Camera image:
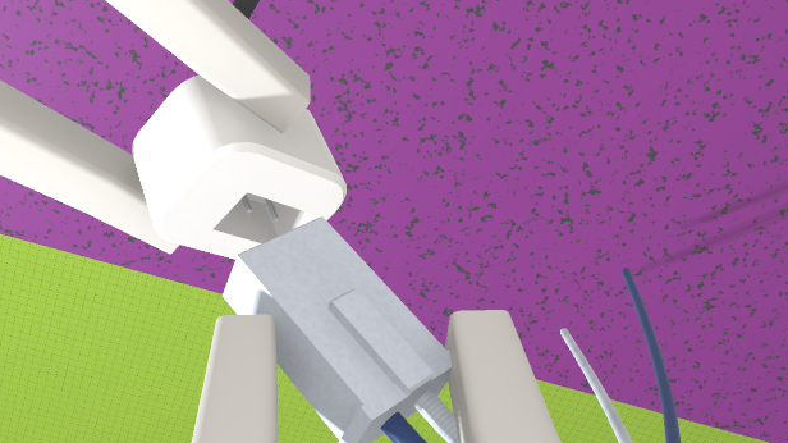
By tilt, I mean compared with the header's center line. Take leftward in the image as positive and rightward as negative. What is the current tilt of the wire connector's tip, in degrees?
18°

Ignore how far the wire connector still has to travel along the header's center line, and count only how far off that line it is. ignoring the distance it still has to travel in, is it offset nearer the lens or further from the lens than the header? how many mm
nearer the lens, 18.5 mm

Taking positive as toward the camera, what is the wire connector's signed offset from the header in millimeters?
+18.5 mm

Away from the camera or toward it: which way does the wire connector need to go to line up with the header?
away

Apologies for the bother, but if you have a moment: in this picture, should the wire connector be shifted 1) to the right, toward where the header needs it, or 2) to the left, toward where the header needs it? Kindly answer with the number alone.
1

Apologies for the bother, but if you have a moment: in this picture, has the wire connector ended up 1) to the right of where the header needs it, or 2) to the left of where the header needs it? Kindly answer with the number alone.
2

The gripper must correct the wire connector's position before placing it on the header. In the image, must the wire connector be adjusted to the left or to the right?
To the right

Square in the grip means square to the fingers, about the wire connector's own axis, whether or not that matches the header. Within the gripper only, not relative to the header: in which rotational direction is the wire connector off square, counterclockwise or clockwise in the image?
Clockwise

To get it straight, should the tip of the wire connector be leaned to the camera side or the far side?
Lean it 11° to the far side.

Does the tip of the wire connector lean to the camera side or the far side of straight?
It leans to the camera side, by 11°.

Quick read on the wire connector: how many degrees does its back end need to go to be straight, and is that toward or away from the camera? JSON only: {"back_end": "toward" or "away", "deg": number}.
{"back_end": "toward", "deg": 11}

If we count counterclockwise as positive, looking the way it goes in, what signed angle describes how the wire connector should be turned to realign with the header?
-25°
